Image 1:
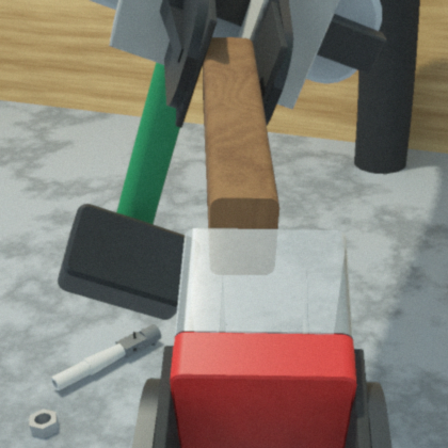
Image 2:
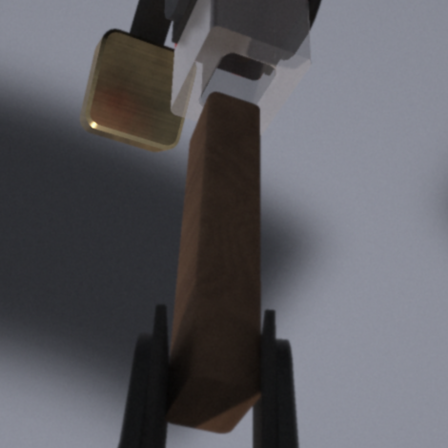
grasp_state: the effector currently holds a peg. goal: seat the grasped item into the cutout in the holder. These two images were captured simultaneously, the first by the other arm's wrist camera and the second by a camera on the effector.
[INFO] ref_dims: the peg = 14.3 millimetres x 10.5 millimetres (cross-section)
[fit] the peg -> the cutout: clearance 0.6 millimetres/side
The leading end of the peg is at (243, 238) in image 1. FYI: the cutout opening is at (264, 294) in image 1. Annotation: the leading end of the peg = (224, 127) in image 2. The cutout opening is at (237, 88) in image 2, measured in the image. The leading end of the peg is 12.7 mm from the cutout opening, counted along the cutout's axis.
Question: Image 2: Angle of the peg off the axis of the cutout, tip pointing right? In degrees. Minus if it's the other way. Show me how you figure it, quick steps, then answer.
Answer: Tip at (224, 127)
50 mm back along its center line: (214, 335)
If it were straight, that would be at (218, 364)
The difference has a component of 3.8 px left
At about 6.31 px/mm, that's 3.8 / 6.31 = 0.6 mm
Its rear end leans asin(0.6 / 50) = 1° that way, so its tip points right
Answer: 1
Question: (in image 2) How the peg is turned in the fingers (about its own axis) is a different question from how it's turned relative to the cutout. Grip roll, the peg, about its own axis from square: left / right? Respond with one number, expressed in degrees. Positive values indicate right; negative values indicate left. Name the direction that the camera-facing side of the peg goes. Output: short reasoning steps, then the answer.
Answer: Across its tip, its midline runs from (198, 119) to (249, 135)
Square in the fingers, that would run from (197, 126) to (251, 128)
So it's rolled about 18° right
Answer: 18
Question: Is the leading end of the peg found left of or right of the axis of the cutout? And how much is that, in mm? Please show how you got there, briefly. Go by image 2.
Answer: Tip at (224, 127), cutout at (237, 88)
Gap along the axis ≈ 12.7 mm
Pushed straight in, it lands at (225, 78)
Its miss has a component of 12.8 px left
Scale that way ≈ 4.88 px/mm
Offset = 12.8 / 4.88 = 2.6 mm
Answer: 2.6 mm left
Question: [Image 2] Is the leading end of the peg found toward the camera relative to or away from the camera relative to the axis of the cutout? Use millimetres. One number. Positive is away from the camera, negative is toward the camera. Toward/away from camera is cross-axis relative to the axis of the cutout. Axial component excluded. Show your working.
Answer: Image 2: tip at (224, 127), cutout at (237, 88)
Image 1: tip at (243, 238), cutout at (264, 294)
Let g be the gap along the axis, d the offset away from image 2's camera, and s the offset to the right in image 2
s ≈ -2.6 mm
In image 2 it looks 7.2 mm out along the axis: 0.71 g + 0.7 d + 0.01 s = 7.2
In image 1 it looks -3.4 mm across the axis (right is positive): 0.39 d + 0.92 s = -3.4
Solving: g = 12.7 mm, d = -2.6 mm
Answer: -2.6
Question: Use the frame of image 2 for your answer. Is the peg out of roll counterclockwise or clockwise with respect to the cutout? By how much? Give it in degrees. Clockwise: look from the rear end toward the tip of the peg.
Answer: 3° counterclockwise
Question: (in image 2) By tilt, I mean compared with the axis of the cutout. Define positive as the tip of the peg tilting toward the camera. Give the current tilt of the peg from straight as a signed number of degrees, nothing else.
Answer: -11
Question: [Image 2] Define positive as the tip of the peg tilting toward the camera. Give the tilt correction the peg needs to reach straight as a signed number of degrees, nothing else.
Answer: 11
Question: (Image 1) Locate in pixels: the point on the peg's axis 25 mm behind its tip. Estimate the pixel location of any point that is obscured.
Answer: (236, 158)
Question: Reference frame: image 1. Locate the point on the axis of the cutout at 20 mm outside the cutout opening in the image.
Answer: (266, 200)
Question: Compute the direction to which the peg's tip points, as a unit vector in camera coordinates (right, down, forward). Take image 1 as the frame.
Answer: [0.06, 0.71, -0.70]
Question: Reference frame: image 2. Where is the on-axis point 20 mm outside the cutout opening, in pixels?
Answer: (236, 165)
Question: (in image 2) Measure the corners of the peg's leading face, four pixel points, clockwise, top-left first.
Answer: (210, 89), (263, 106), (236, 162), (187, 147)
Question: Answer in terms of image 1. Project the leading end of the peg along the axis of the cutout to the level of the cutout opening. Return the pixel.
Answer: (241, 299)
